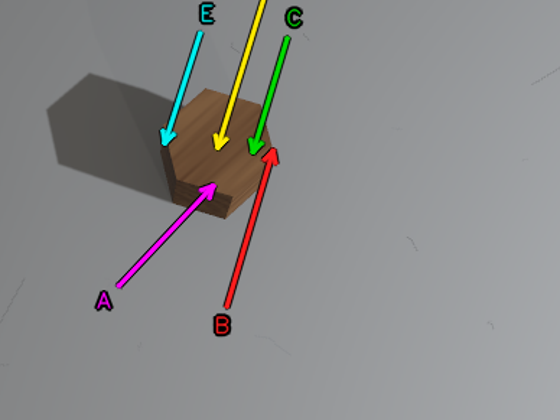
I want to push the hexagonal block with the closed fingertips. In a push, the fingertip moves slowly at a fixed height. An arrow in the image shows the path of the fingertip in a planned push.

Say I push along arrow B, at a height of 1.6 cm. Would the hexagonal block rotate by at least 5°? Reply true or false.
true
